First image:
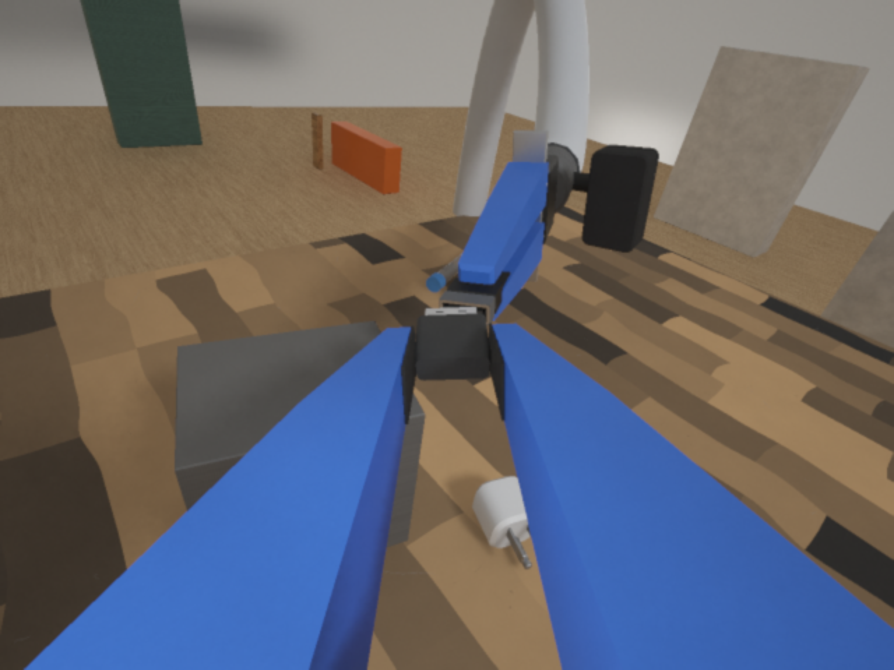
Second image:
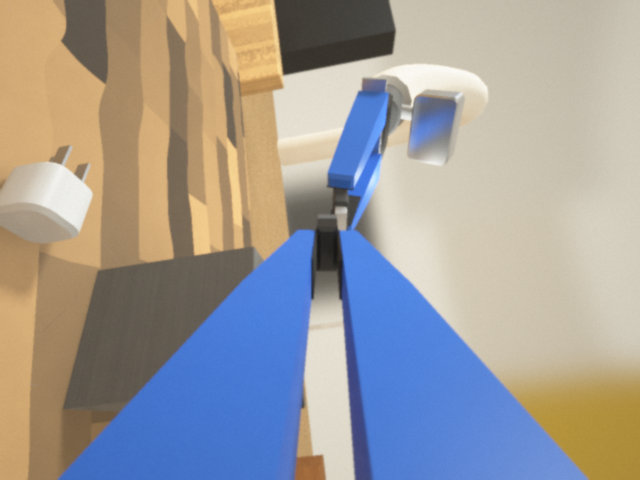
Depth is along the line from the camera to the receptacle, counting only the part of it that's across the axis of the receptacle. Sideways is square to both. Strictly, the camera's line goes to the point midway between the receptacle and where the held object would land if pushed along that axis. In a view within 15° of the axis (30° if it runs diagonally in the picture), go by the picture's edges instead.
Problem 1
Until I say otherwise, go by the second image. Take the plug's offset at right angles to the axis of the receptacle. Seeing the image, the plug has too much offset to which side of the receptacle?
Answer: The right
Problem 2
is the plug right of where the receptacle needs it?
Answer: yes
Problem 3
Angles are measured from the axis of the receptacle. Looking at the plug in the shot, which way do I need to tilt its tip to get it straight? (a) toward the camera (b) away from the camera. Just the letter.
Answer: a
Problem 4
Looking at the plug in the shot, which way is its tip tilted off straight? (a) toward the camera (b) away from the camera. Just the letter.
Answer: b
